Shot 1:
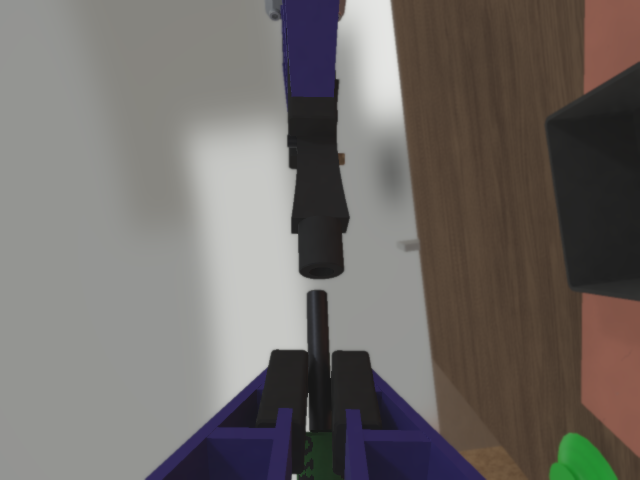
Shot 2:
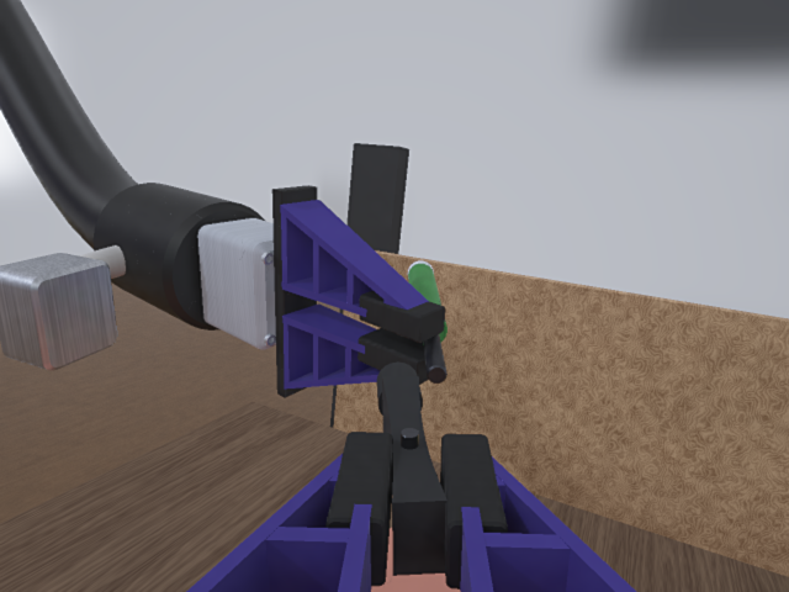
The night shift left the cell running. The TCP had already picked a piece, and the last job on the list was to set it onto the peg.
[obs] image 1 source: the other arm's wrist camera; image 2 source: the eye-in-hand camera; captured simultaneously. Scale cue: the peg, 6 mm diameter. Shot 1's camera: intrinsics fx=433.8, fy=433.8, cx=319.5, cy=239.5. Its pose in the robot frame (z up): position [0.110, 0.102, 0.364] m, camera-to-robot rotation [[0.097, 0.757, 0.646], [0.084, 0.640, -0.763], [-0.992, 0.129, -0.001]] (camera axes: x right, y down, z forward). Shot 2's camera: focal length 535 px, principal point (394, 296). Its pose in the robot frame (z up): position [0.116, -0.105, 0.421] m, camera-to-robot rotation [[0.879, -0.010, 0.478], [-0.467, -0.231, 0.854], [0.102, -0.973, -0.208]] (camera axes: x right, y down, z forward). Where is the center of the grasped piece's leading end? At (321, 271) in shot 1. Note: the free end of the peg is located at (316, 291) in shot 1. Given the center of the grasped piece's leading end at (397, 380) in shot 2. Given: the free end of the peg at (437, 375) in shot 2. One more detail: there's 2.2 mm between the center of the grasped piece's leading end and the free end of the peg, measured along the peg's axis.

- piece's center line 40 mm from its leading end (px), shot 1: (316, 147)
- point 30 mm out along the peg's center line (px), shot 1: (314, 197)
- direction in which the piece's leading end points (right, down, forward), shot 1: [0.04, 0.90, -0.43]
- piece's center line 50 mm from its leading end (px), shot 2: (412, 491)
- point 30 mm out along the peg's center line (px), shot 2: (445, 429)
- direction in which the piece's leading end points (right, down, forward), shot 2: [-0.06, -0.29, 0.95]
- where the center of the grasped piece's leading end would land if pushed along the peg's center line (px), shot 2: (397, 377)
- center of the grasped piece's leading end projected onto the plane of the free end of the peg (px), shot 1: (321, 280)

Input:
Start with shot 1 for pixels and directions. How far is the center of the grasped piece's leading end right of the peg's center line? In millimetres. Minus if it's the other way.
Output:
1.5

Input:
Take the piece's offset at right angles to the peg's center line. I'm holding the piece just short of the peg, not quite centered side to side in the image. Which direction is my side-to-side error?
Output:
Rightward.

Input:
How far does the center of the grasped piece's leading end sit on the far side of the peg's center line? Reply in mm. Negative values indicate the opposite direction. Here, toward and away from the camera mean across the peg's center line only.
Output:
-11.6

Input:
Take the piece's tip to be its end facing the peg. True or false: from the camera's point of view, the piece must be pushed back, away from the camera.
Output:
True

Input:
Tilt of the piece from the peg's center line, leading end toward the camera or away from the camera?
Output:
toward

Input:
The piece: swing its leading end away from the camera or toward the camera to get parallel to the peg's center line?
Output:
away

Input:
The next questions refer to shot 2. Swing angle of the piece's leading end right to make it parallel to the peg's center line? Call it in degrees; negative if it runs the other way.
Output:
4
